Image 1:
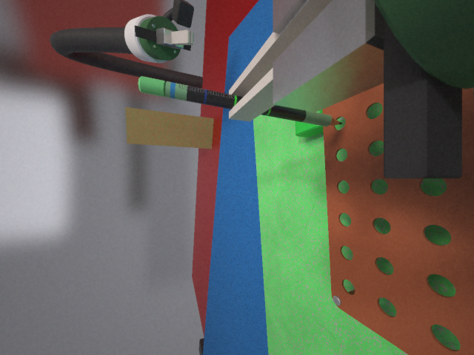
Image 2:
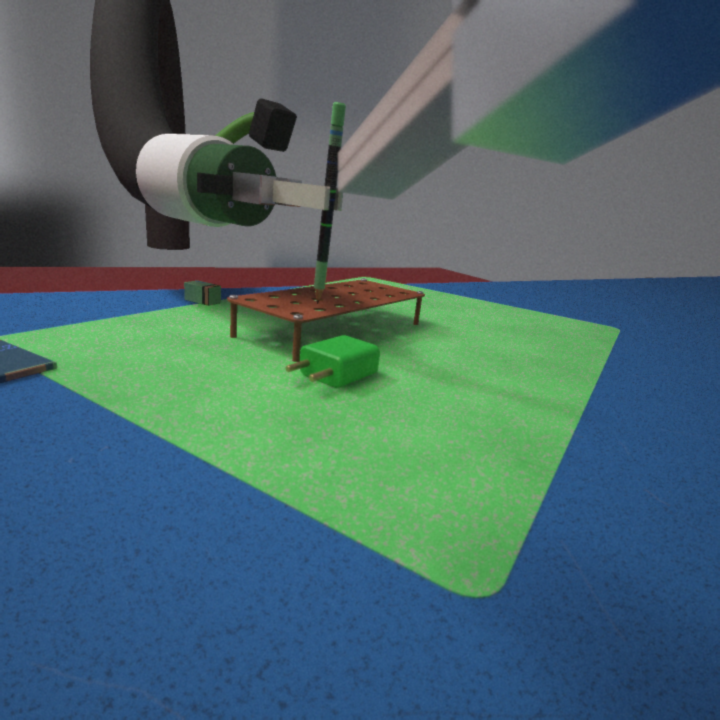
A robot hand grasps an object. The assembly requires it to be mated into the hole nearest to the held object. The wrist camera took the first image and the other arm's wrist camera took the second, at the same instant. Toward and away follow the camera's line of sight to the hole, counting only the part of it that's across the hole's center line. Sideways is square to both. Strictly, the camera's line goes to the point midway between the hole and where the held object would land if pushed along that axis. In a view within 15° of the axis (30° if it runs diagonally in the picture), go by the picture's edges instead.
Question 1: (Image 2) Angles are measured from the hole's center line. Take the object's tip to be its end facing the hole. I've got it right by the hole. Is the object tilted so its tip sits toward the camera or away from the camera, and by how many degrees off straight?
Tip away from the camera, 8°
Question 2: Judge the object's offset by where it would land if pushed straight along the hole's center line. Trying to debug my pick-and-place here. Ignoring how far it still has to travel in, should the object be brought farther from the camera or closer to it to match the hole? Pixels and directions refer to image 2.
Closer
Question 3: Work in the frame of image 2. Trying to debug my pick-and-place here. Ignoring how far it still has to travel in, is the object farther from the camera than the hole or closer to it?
Farther
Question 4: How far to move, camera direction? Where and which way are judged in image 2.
4.3 mm toward the camera.
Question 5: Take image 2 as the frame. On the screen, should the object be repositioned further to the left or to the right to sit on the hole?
It should be repositioned further to the right.
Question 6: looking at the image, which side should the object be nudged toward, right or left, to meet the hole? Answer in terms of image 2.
right
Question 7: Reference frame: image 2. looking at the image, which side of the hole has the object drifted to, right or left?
left
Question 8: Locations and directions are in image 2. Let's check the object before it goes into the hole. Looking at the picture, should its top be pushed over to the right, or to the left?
Left
